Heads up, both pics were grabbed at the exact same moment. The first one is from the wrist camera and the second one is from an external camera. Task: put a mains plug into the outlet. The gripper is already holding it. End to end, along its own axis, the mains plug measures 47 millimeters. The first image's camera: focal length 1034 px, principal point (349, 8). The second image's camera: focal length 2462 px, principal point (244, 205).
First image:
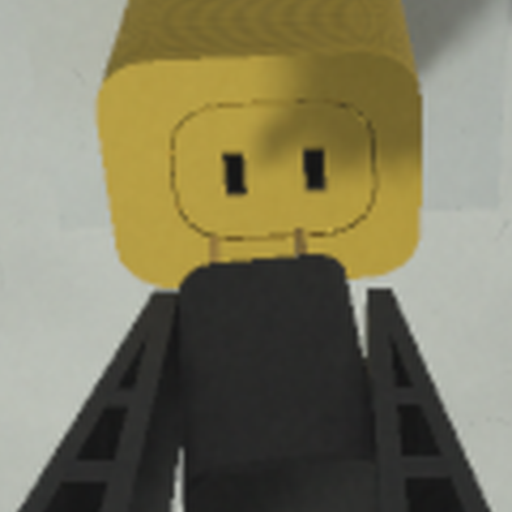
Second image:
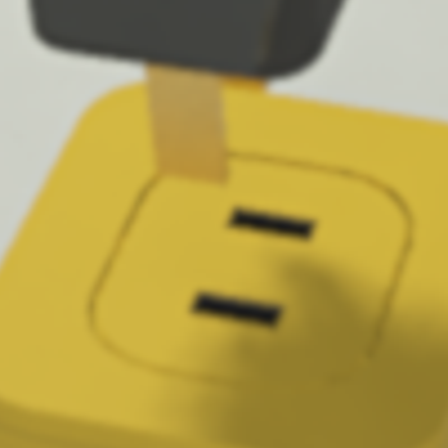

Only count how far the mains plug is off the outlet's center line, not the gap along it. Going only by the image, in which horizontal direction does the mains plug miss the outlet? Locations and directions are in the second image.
Leftward

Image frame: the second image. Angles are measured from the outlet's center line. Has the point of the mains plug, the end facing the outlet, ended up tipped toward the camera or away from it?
Away from it

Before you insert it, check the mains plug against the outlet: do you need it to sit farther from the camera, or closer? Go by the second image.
Closer

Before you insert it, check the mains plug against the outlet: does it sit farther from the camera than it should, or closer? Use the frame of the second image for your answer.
Farther

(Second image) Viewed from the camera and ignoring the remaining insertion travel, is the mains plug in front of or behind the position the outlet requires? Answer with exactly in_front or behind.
behind

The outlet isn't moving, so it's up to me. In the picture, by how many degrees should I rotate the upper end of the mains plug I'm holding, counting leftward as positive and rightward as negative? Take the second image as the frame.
-4°
